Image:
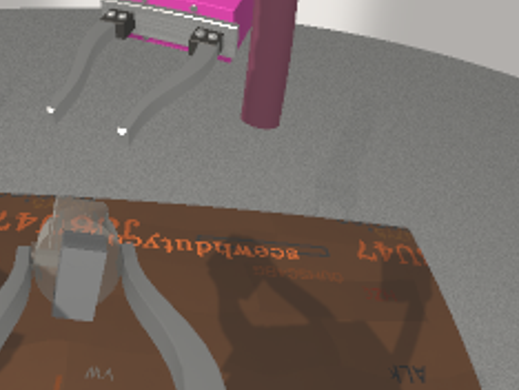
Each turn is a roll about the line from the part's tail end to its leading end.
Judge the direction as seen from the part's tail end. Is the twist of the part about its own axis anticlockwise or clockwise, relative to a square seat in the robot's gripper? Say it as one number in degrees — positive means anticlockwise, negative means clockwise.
-10
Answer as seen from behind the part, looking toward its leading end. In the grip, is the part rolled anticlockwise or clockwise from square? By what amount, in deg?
10 degrees clockwise
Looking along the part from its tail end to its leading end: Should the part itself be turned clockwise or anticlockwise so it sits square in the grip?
anticlockwise
